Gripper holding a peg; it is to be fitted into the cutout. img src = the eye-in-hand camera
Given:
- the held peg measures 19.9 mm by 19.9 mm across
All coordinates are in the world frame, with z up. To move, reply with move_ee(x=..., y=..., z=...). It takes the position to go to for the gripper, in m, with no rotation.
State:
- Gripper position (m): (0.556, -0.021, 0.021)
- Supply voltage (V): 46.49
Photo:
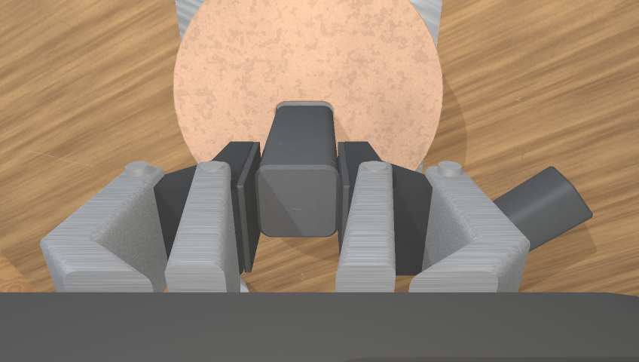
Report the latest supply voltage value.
46.49 V
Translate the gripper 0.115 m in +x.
move_ee(x=0.671, y=-0.021, z=0.021)
